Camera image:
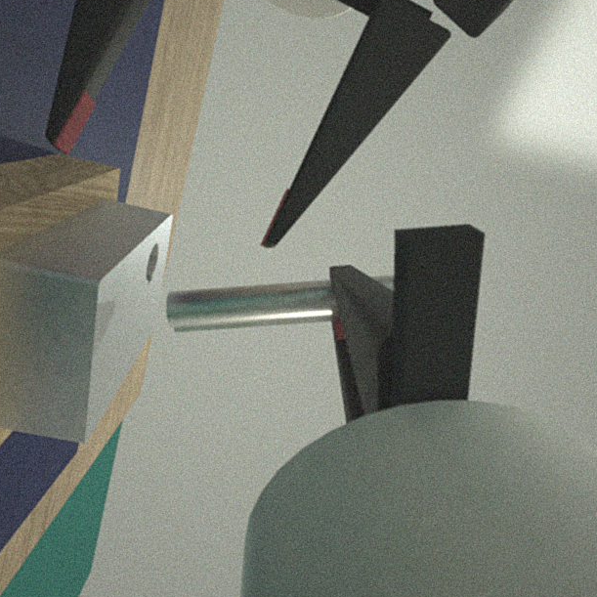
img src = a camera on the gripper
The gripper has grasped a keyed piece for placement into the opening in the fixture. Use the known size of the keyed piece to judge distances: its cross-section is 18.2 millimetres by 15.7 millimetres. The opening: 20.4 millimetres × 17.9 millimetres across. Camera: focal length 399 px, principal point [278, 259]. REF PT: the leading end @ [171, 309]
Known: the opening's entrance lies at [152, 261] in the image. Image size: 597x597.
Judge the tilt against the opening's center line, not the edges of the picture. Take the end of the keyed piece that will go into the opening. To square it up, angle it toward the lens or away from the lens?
Toward the lens
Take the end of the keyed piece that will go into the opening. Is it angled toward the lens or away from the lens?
Away from the lens
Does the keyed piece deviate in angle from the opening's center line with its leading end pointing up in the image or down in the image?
down
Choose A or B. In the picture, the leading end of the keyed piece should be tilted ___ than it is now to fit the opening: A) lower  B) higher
B
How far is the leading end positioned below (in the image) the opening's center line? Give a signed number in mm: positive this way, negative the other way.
+19.2
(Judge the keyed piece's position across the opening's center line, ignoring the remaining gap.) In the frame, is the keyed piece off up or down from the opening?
down
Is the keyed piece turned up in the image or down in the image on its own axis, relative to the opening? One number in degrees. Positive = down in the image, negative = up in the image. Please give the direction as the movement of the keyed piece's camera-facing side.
0
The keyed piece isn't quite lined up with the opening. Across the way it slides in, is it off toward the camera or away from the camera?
toward
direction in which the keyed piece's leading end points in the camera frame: [-1.00, 0.08, 0.03]
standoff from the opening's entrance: 16.5 mm
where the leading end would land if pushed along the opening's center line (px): [133, 301]
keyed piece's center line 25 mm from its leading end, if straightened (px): [228, 321]
